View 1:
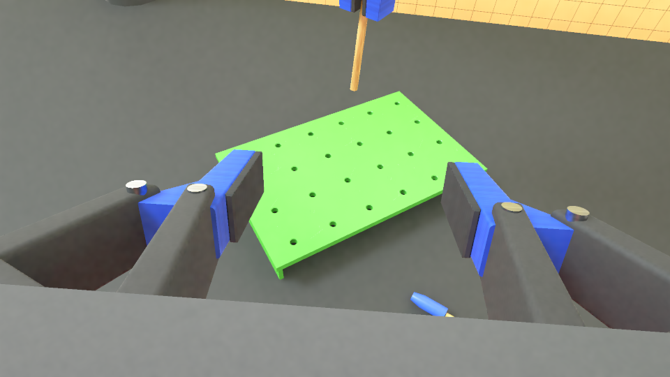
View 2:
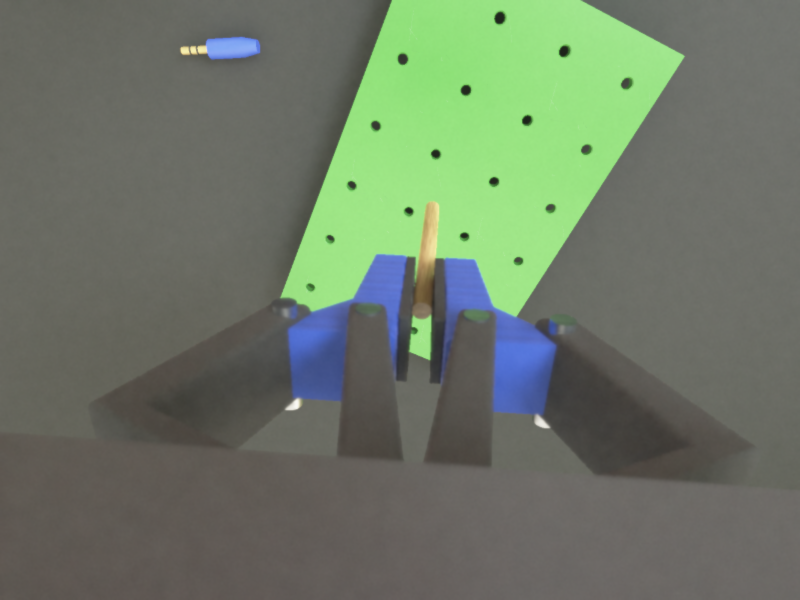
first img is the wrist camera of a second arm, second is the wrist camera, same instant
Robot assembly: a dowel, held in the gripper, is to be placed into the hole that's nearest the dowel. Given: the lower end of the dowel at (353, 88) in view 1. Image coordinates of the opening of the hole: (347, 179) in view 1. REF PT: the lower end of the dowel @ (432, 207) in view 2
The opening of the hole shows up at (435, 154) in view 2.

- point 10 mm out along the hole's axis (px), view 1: (348, 170)
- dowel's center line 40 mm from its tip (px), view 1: (362, 22)
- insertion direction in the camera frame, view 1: [-0.03, 0.66, 0.75]
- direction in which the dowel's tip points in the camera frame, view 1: [-0.08, 0.69, 0.72]
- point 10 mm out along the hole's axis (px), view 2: (435, 159)
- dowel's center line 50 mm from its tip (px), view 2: (424, 286)
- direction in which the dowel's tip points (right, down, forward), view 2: [0.09, -0.53, 0.85]
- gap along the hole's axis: 82.1 mm
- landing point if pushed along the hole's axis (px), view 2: (435, 152)
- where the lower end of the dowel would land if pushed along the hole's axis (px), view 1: (346, 180)
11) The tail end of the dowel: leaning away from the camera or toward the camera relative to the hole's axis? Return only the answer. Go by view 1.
away
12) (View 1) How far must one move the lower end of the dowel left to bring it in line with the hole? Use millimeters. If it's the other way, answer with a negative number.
-0.6
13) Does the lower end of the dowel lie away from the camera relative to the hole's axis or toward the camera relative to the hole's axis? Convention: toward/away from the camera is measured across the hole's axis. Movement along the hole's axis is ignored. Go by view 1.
toward
